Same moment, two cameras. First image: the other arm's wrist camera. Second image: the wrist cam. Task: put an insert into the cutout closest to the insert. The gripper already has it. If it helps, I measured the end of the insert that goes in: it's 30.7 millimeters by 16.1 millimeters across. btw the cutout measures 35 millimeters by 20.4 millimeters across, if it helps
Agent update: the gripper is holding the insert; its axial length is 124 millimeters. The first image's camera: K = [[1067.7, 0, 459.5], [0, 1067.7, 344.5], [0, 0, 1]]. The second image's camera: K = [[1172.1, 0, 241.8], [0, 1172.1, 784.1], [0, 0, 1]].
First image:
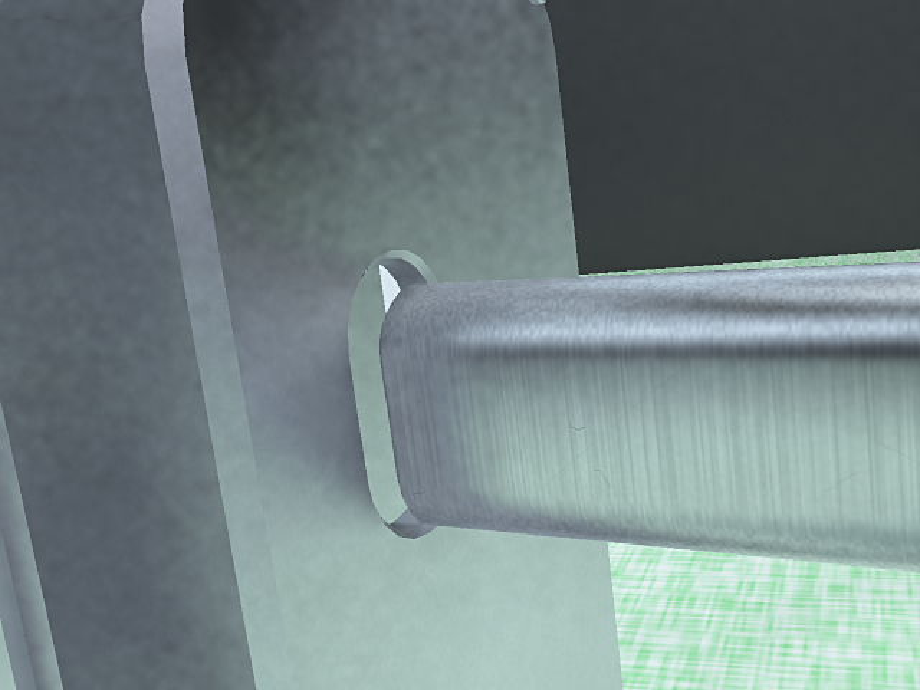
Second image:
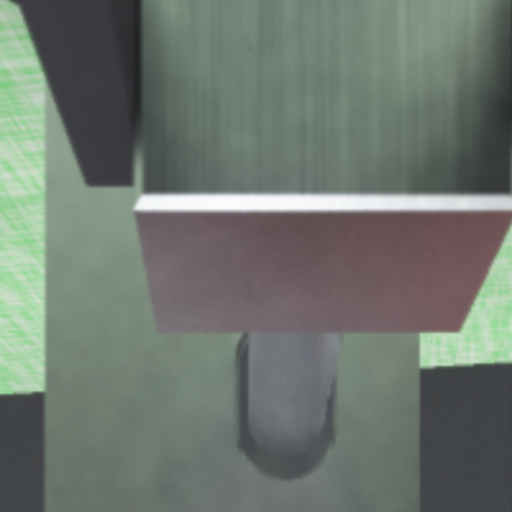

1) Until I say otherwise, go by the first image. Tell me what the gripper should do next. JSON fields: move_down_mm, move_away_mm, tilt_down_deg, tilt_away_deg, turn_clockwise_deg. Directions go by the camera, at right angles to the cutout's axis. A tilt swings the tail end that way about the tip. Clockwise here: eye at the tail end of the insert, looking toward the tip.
{"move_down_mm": -1.2, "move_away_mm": -0.4, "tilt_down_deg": 0, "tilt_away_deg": 0, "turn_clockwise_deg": 0}
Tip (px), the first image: (419,404)
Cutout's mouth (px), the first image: (410,395)
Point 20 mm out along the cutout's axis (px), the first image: (552,398)
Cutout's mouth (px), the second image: (285,395)
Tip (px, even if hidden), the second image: (285,387)
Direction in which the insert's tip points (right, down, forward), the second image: [0.00, 0.00, 1.00]
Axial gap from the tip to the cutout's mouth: 1.1 mm
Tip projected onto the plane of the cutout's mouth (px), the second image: (285,389)
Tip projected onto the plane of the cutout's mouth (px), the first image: (412,404)
